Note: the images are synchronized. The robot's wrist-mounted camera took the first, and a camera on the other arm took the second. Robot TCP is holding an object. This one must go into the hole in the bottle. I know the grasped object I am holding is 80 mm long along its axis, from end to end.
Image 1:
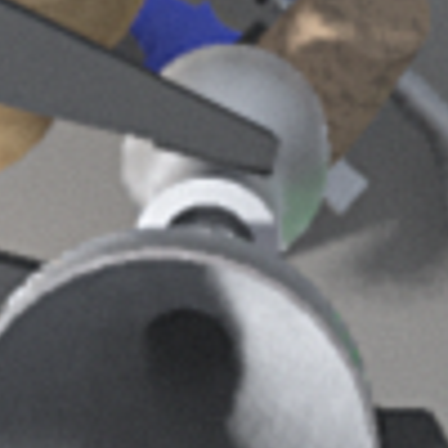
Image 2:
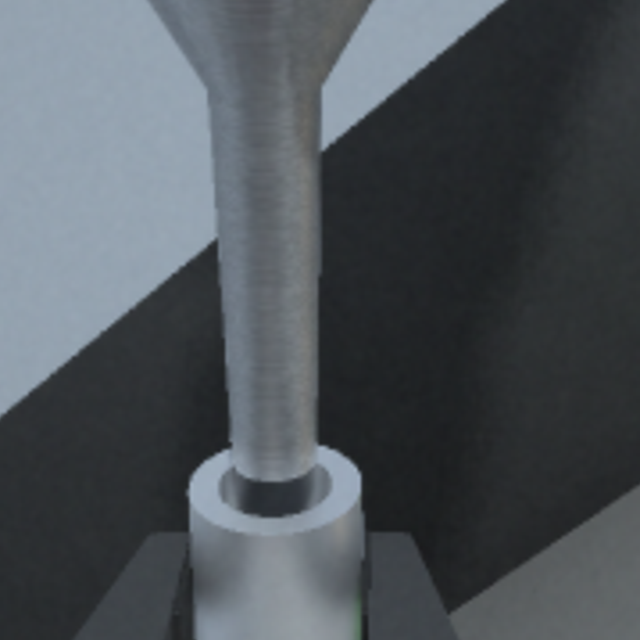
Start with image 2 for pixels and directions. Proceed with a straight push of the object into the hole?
Yes. It's lined up and straight, so guide it straight in.
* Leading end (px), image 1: (205, 257)
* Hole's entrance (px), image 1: (206, 251)
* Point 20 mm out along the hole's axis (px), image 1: (198, 288)
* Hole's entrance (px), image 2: (275, 484)
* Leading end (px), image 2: (274, 459)
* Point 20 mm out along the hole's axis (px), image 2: (271, 332)
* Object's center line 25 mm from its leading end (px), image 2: (269, 264)
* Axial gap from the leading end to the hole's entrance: 3.5 mm
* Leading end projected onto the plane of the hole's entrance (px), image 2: (275, 484)
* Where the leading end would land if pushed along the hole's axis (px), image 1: (206, 251)
